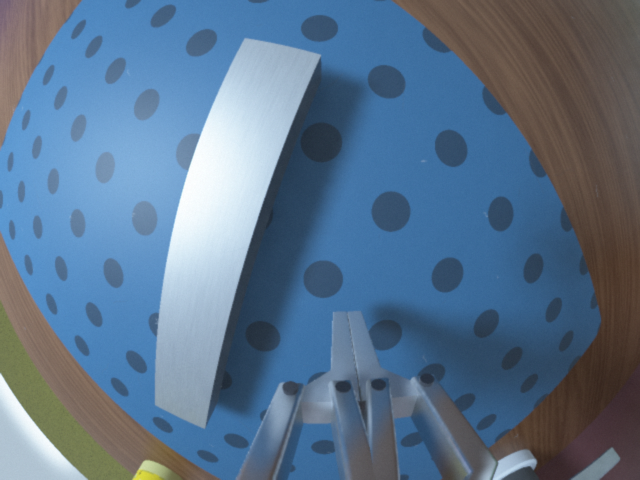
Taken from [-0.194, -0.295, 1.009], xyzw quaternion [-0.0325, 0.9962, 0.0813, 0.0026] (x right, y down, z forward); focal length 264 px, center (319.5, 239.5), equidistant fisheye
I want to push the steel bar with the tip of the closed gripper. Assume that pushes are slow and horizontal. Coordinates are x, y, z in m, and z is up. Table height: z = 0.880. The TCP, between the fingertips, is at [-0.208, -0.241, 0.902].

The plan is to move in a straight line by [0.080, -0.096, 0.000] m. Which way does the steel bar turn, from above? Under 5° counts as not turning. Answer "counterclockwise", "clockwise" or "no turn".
counterclockwise

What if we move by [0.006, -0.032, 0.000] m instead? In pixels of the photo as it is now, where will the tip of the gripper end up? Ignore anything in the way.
[339, 252]

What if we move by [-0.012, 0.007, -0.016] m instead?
[366, 321]

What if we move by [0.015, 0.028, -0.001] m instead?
[311, 367]

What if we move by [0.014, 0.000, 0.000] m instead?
[315, 320]
